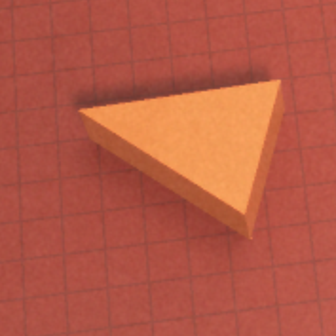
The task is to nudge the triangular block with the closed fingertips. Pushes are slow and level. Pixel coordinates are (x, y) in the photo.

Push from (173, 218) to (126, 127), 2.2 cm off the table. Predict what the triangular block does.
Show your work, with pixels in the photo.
In the photo, it goes mostly up.
The center of mass is at (204, 148). Projected to the push's height, it's at (202, 138).
The push's line passes left of the center of mass.
Pushing up, left of the center of mass, turns it clockwise.
Answer: It slides, and turns clockwise by about 15° (seen from above).
